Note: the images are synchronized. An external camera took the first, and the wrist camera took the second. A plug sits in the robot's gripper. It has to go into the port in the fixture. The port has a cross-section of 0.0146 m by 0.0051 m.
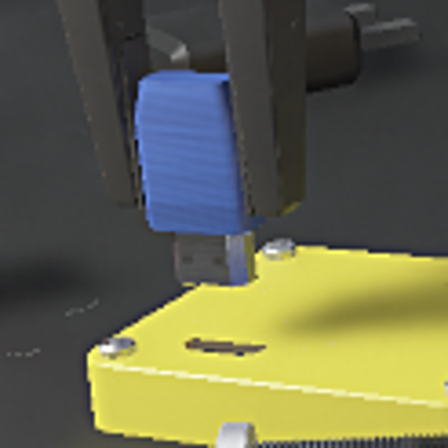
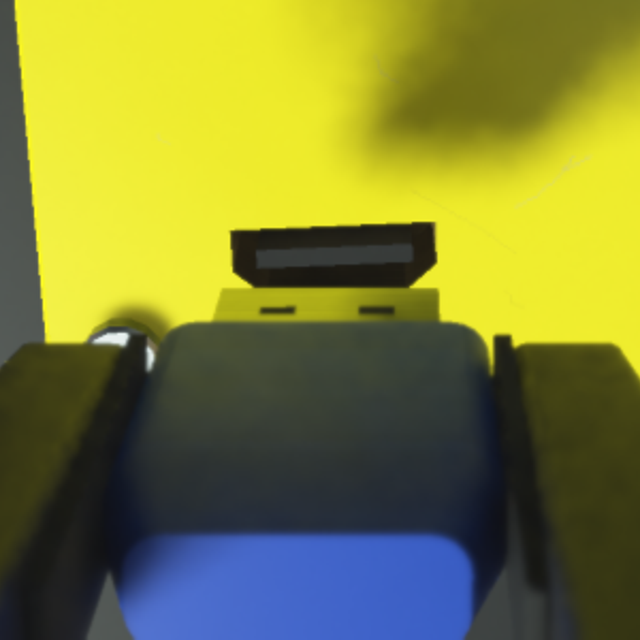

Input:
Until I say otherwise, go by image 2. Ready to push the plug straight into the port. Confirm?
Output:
Yes. It's lined up and straight, so guide it straight in.
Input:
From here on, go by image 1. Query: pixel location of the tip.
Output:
[214, 281]
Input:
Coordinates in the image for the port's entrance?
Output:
[222, 347]
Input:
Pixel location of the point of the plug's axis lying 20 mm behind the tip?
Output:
[198, 159]
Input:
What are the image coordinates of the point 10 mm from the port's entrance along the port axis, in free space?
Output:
[215, 287]
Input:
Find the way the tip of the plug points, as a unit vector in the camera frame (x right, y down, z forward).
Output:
[0.12, 0.97, 0.19]
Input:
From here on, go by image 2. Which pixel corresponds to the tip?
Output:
[330, 319]
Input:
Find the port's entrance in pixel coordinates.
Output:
[334, 259]
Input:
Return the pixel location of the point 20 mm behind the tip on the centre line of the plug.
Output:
[313, 460]
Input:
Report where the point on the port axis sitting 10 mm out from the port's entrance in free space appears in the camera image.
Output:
[331, 312]
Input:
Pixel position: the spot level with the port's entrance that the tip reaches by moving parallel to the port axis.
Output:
[333, 261]
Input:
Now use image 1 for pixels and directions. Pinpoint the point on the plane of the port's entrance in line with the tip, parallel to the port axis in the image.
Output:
[221, 347]
